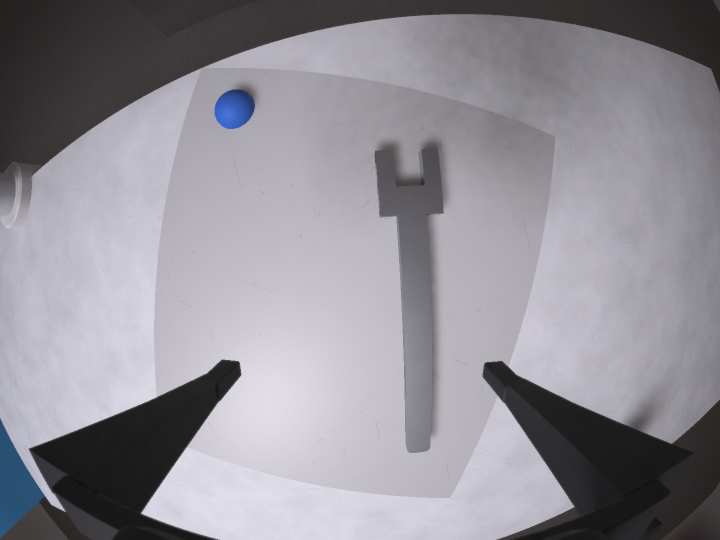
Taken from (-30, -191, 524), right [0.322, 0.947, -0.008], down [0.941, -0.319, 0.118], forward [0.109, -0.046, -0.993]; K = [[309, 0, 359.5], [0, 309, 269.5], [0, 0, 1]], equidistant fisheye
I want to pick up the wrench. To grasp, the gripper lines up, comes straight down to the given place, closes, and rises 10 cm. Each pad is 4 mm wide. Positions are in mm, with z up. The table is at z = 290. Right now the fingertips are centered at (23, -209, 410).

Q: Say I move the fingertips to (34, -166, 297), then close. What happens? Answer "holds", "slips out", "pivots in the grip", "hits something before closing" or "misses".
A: holds

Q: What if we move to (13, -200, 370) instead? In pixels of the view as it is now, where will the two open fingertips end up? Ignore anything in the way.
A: (276, 316) and (468, 316)

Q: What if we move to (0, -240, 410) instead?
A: (168, 336) and (400, 347)
